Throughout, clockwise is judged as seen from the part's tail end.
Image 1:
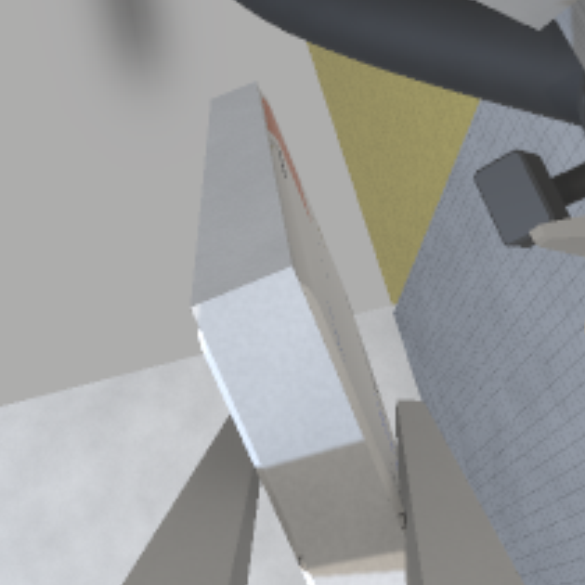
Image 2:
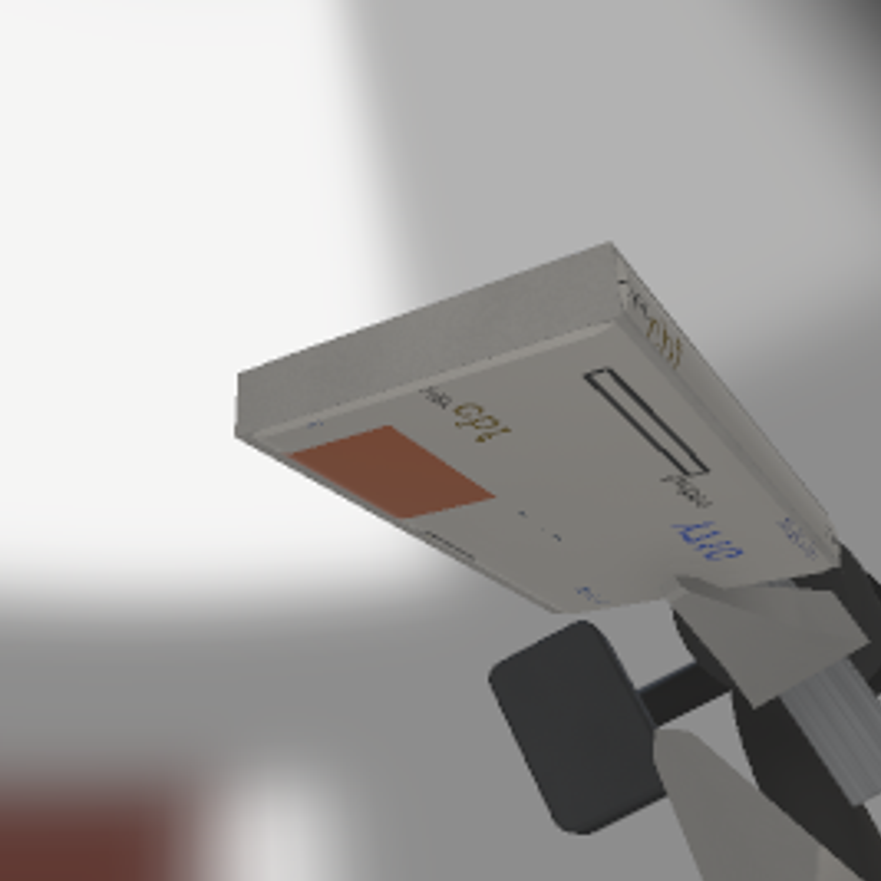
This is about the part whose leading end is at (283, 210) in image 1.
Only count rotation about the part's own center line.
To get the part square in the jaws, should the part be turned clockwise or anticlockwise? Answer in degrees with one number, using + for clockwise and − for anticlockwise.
22
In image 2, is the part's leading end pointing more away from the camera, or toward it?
Toward
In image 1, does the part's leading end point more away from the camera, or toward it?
Away
